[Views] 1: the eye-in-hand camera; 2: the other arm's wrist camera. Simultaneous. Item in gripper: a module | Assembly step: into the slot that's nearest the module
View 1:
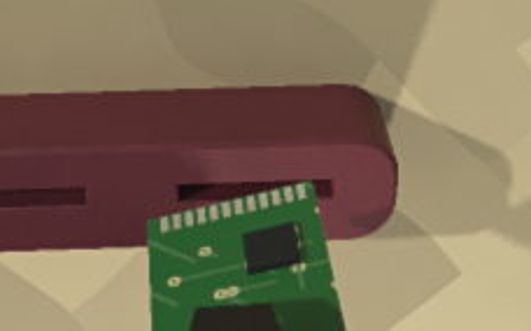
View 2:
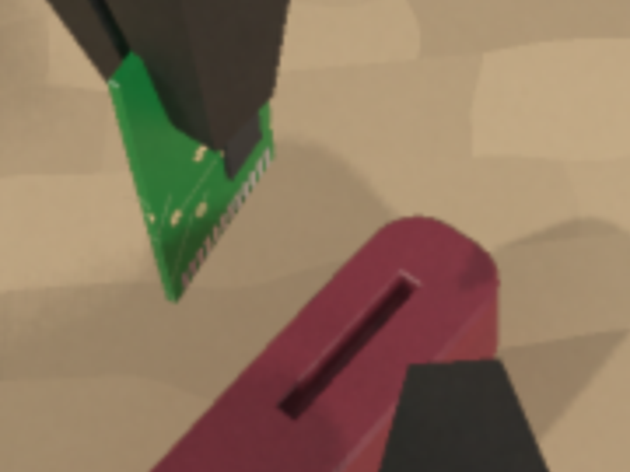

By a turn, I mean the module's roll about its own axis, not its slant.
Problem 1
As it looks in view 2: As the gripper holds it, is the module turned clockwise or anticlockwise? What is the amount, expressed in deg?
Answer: Anticlockwise, 11°

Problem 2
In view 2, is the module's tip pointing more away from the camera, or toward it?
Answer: Away

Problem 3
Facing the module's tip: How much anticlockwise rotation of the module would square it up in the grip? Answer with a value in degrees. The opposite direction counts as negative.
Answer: 11
